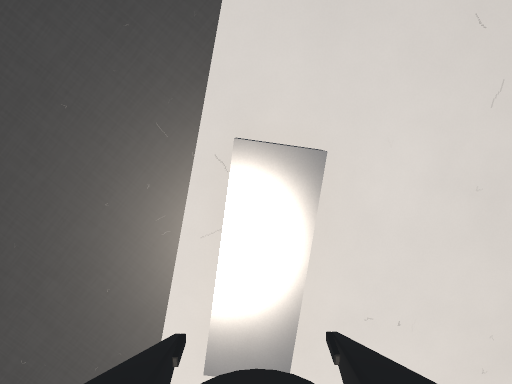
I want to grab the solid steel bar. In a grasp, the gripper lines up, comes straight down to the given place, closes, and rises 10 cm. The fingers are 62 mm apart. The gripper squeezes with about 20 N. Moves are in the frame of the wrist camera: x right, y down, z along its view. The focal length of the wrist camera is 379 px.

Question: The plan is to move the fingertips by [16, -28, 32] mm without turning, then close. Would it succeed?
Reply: No
